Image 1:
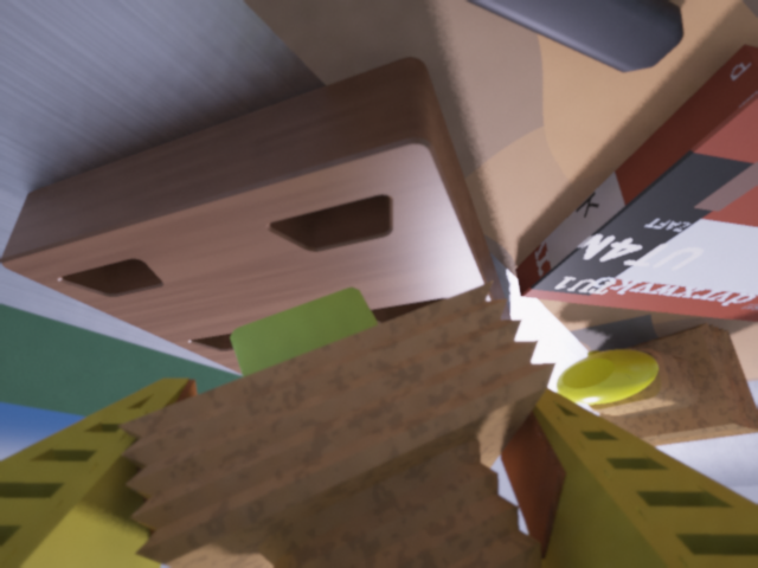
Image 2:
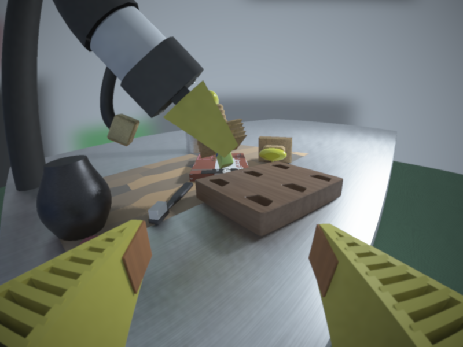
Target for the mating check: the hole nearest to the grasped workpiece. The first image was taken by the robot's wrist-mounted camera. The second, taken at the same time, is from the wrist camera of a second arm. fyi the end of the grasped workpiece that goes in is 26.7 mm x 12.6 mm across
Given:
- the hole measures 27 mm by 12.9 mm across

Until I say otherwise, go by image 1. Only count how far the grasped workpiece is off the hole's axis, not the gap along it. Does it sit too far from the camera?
Yes.
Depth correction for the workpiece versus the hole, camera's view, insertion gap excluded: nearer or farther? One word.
nearer
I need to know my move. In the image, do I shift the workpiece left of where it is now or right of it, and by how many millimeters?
Right of it, 7 mm
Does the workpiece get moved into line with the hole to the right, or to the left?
right
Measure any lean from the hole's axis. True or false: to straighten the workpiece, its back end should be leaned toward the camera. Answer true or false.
false
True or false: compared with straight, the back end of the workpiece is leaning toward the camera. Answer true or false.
true
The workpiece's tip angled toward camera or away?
away
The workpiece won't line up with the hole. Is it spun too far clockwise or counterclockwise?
It's spun 24.0° too far clockwise.
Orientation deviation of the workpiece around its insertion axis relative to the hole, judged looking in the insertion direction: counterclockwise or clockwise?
clockwise
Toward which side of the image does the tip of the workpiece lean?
Left
